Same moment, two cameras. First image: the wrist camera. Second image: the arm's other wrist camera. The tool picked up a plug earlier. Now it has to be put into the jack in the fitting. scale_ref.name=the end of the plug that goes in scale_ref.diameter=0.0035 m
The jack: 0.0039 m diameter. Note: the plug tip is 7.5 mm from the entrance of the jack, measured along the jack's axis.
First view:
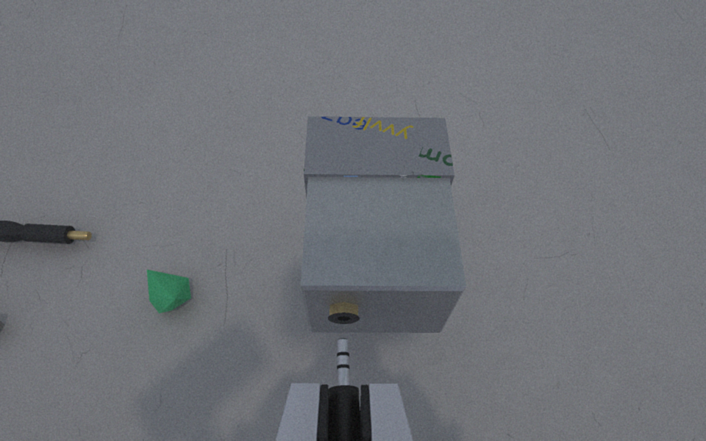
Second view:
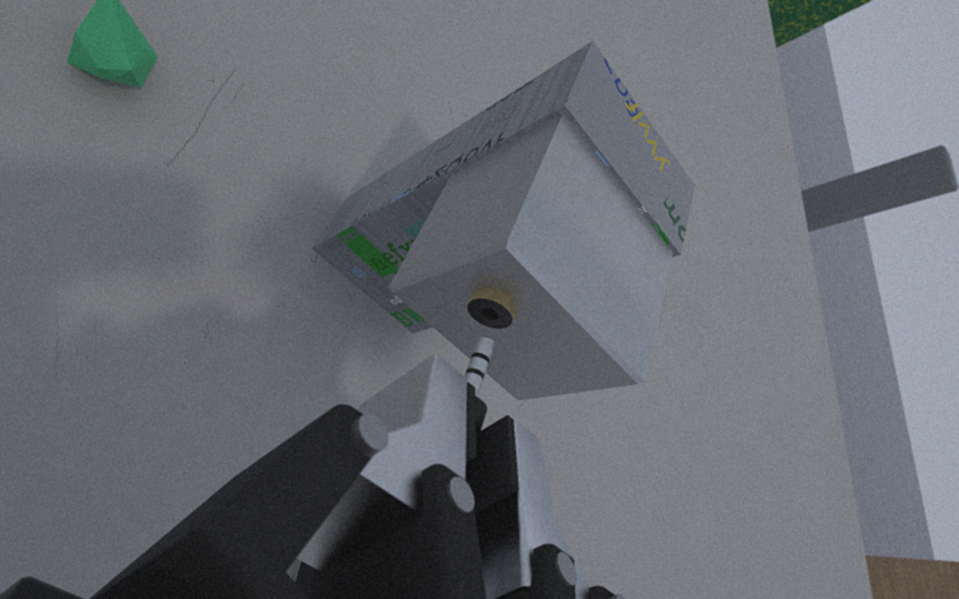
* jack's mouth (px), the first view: (343, 318)
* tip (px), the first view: (342, 339)
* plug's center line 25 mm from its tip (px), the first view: (344, 433)
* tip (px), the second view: (486, 340)
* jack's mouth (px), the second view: (489, 313)
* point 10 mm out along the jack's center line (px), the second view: (472, 353)
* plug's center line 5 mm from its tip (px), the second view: (479, 361)
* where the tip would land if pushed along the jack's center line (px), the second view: (499, 310)
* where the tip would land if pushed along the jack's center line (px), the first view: (343, 314)

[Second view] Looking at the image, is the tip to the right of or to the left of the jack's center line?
right

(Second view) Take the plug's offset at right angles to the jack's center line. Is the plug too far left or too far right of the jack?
right

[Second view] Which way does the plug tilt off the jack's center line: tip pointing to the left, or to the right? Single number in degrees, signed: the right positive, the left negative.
-3

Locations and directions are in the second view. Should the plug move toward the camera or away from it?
away

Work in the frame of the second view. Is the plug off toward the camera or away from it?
toward

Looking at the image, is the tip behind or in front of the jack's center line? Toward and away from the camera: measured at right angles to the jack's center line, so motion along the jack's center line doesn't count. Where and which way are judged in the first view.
in front
